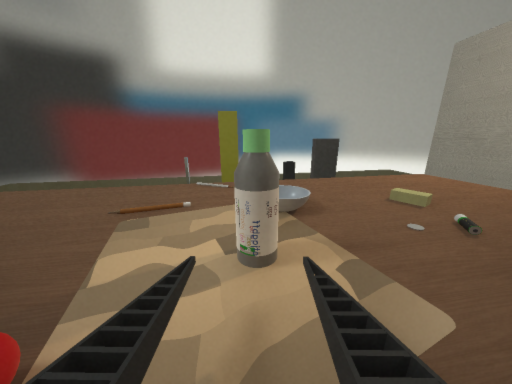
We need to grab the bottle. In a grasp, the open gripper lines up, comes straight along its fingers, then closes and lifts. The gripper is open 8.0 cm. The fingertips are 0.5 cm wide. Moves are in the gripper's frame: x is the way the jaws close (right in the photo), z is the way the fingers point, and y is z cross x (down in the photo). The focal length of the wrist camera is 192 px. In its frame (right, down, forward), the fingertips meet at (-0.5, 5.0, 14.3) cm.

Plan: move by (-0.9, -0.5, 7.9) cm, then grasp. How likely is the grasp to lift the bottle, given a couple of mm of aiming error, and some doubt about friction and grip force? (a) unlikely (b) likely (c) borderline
b

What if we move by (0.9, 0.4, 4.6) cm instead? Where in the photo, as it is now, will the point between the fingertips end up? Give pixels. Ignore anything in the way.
(261, 234)

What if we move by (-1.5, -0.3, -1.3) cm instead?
(225, 266)

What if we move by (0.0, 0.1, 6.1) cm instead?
(252, 224)

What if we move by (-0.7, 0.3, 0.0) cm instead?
(240, 263)

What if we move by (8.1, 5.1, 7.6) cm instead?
(321, 258)

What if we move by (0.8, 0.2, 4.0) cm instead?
(260, 235)

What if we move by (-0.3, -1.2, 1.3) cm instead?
(245, 235)

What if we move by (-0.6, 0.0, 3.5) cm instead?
(244, 236)
